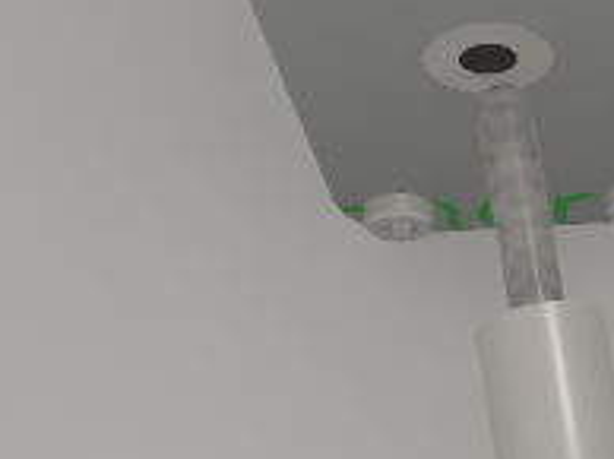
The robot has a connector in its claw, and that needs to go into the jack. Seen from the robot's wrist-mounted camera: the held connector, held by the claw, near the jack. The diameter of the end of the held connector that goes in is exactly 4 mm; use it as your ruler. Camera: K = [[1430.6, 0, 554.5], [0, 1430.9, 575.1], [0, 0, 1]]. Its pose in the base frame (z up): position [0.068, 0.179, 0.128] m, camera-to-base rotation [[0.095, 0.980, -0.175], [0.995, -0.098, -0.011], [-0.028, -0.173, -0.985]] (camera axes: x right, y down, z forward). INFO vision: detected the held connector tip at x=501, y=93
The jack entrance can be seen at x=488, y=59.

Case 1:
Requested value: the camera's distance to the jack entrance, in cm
11.1 cm

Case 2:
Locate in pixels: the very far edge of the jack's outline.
x=489, y=74

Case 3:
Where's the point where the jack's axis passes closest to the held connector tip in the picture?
x=489, y=88

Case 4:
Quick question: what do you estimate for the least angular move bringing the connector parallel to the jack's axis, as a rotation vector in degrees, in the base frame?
[0, 0, -7]

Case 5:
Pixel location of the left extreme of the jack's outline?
x=458, y=60

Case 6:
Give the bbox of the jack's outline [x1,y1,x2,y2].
[458, 43, 517, 74]

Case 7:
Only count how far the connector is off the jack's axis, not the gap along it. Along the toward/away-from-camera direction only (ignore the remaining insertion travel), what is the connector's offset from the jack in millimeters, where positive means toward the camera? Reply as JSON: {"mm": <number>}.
{"mm": -1}

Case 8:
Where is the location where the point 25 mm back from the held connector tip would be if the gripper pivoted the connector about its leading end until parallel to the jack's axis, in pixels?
x=515, y=424

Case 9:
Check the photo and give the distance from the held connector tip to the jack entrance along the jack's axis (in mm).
2 mm

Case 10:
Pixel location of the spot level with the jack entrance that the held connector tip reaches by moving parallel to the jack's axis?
x=499, y=64

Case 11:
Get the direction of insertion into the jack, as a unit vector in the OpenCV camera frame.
[-0.05, -0.98, 0.17]

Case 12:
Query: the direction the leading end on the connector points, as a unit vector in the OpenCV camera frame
[-0.16, -0.97, 0.17]

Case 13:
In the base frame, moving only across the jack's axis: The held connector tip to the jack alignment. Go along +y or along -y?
-y

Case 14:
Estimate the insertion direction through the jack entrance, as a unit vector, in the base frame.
[-1.00, 0.05, 0.00]

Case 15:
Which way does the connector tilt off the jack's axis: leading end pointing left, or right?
Left

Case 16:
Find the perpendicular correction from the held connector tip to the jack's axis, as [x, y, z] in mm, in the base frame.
[0.0, -0.8, 0.9]
